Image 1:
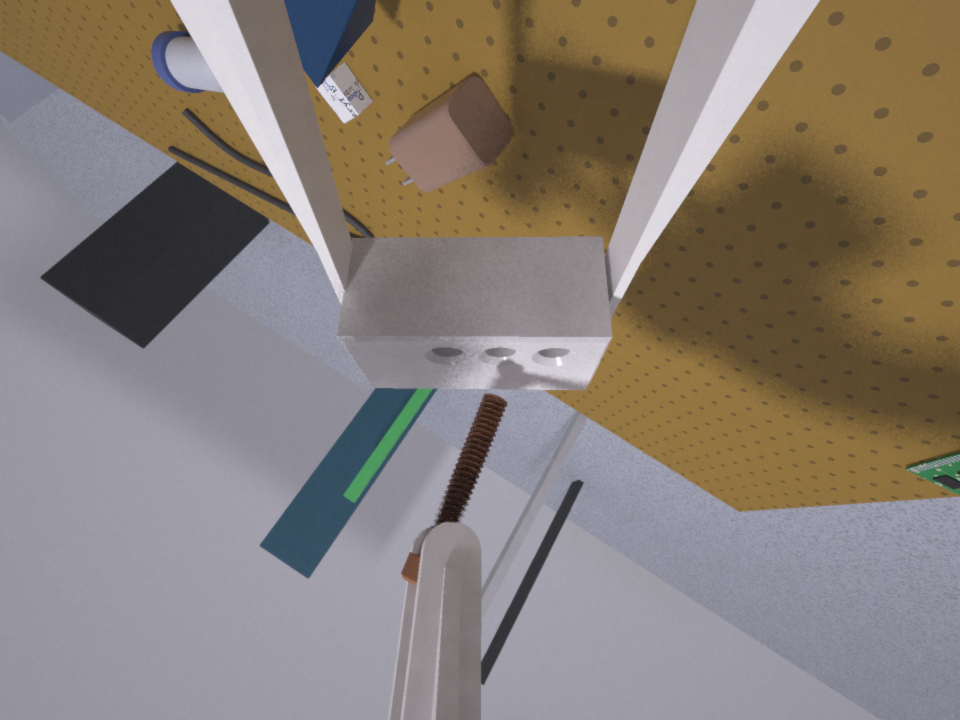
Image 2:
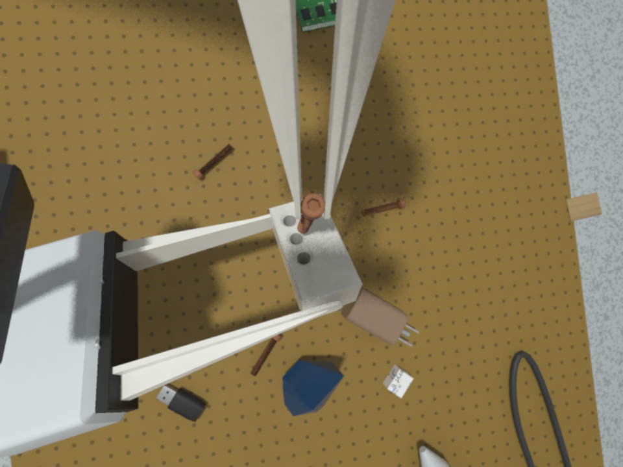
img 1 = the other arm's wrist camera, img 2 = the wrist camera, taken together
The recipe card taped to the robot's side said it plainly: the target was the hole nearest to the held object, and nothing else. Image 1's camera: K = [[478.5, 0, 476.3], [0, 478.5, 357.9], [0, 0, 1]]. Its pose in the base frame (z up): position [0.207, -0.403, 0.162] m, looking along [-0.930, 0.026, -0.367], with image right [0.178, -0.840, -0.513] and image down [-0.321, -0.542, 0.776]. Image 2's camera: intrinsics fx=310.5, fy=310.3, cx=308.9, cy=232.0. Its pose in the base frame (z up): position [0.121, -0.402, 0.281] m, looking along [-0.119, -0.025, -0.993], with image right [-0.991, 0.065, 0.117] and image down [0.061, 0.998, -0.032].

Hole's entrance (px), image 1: (500, 356)
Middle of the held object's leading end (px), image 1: (495, 398)
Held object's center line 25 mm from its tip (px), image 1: (452, 507)
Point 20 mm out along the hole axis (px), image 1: (499, 445)
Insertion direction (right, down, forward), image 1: [0.03, -0.92, 0.40]
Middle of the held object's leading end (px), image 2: (302, 228)
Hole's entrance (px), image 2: (296, 237)
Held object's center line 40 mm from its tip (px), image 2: (313, 205)
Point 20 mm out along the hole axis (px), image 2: (294, 216)
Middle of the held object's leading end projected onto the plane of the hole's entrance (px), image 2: (303, 236)
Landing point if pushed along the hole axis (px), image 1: (496, 363)
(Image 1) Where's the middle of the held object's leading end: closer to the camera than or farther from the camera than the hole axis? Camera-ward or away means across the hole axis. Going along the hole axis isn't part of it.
Farther
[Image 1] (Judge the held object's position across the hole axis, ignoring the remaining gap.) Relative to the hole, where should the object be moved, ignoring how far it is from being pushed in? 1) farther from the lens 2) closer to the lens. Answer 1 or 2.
2
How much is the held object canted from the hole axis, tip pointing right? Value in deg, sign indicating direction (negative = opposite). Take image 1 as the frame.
20
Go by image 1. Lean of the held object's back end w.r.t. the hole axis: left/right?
Left
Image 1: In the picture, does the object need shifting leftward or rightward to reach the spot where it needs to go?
It needs shifting rightward.
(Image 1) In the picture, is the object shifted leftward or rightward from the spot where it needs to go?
It's shifted leftward.
